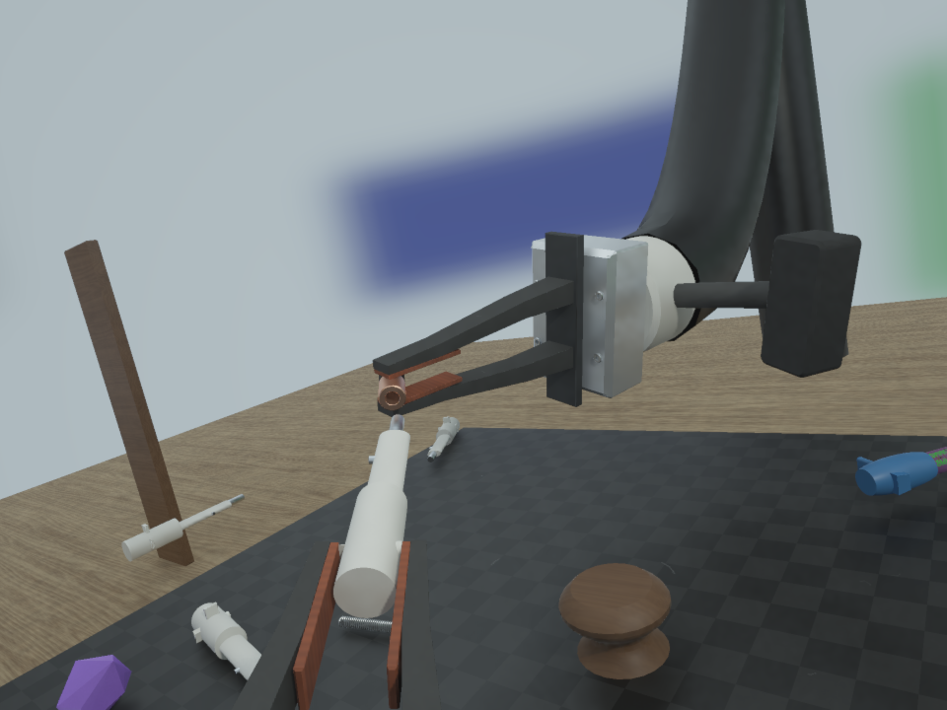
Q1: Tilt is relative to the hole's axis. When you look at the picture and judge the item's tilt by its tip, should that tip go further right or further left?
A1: The tip should go further left.
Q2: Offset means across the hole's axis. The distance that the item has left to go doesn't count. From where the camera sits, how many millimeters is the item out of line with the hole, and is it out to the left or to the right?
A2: 1.9 mm, to the right
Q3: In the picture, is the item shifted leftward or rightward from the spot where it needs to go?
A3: It's shifted rightward.
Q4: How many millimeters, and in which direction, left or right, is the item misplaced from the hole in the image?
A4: 1.9 mm, right
